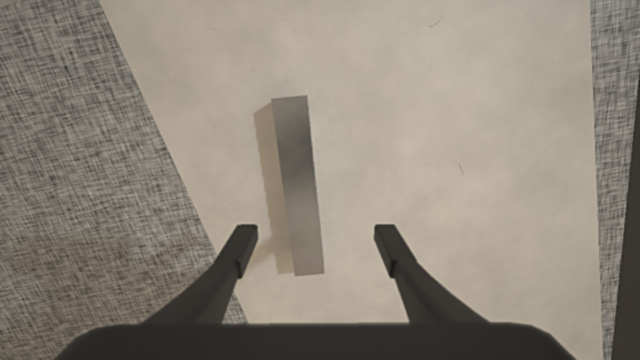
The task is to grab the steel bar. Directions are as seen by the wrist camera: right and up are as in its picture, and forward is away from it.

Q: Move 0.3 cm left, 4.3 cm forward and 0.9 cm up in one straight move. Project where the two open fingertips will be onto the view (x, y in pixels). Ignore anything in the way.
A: (269, 205) and (356, 205)

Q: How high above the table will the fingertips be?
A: 3.2 cm

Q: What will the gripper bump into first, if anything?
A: Nothing
